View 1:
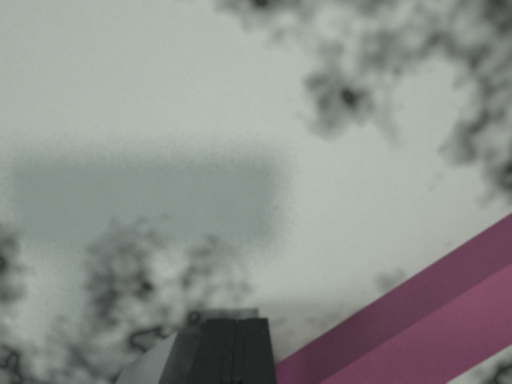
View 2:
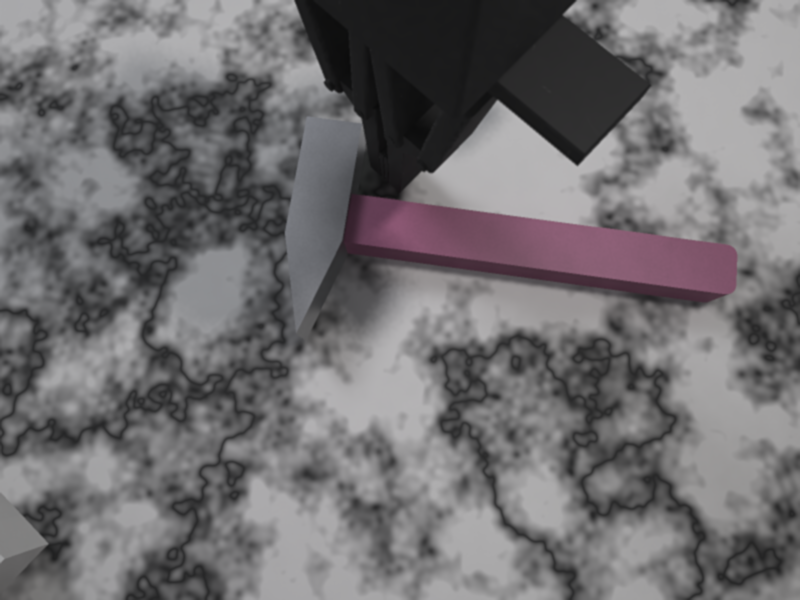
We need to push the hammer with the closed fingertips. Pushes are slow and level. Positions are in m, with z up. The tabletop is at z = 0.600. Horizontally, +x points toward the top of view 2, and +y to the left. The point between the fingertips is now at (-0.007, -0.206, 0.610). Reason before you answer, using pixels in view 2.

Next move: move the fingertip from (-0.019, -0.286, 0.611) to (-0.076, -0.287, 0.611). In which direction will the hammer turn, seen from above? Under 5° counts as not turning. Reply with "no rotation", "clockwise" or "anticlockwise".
Center of mass: (345, 215)
Path: (582, 190) to (593, 320)
Looking along the push, its line passes 0.103 m left of the center of mass.
Pushing on the left turns it clockwise.
Answer: clockwise
